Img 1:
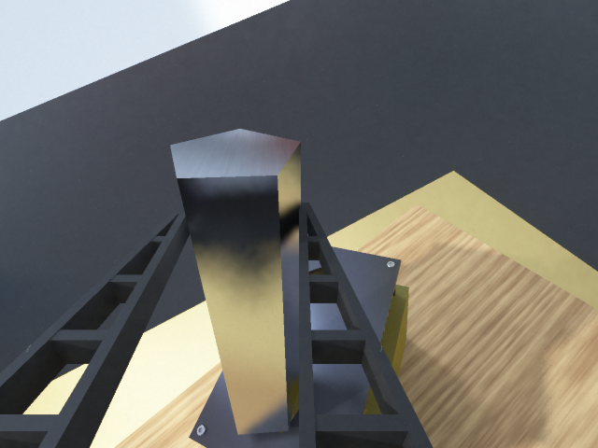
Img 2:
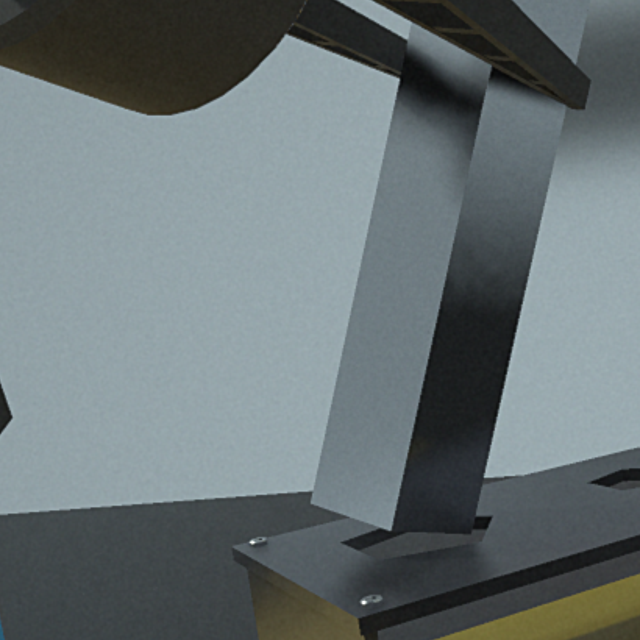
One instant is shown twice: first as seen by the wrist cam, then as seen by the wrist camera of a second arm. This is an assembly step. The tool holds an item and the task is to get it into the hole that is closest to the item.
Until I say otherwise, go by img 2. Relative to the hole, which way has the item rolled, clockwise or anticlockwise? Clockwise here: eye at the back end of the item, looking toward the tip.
Anticlockwise

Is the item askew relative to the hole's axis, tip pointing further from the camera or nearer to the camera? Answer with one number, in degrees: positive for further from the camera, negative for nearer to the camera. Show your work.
If it were straight, the item would be seen about 77° from end-on
It's seen about 79° from end-on
Its back end leans 79 - 77 = 2° further from the camera, so its tip points nearer to the camera
=> -2

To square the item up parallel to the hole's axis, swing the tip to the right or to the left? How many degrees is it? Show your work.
Tip at [392, 514]
50 mm back along its center line: [434, 318]
If it were straight, that would be at [363, 314]
The difference has a component of 70.2 px to the right
At about 4.15 px/mm, that's 70.2 / 4.15 = 16.9 mm
Its back end leans asin(16.9 / 50) = 20° that way, so its tip points to the left
=> Right, 20 degrees

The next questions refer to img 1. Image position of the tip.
[263, 398]

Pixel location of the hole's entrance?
[275, 390]

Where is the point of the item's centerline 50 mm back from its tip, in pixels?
[256, 339]

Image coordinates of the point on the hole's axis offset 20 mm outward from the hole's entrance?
[263, 380]

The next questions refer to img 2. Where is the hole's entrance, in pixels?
[421, 534]

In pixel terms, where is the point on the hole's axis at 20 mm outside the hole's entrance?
[410, 457]

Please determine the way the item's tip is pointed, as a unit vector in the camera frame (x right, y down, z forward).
[-0.22, 0.97, 0.08]

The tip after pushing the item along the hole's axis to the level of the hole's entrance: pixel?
[395, 539]

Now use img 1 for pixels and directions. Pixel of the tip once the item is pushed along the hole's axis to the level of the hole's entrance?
[267, 400]

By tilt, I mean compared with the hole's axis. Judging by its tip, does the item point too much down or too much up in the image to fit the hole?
down

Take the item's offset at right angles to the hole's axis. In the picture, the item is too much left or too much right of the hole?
Too much left

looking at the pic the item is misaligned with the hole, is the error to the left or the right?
to the left
